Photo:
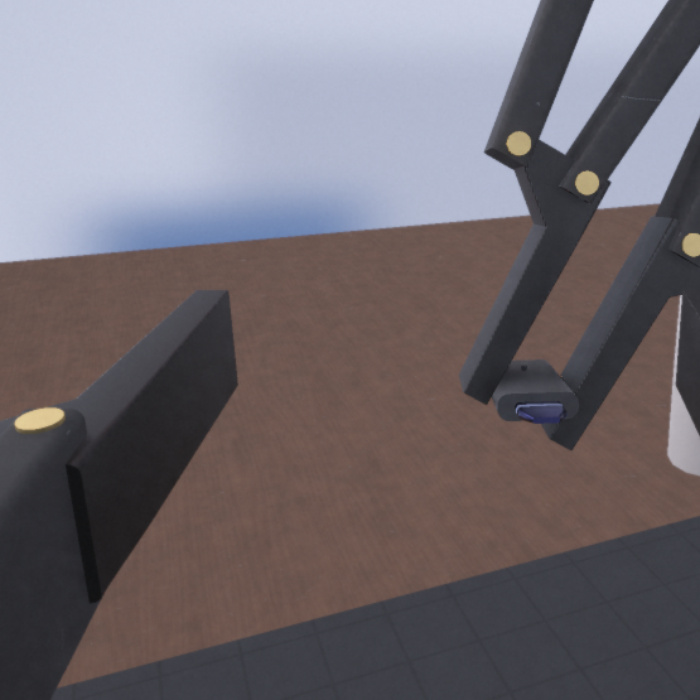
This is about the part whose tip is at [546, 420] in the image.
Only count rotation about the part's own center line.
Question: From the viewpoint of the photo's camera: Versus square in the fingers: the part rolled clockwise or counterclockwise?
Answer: Counterclockwise
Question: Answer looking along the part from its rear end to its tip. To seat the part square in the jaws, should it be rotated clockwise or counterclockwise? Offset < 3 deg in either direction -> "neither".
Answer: Counterclockwise
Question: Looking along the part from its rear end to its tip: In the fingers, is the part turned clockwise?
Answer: Yes
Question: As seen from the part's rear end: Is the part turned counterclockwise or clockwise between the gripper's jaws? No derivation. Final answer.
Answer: Clockwise
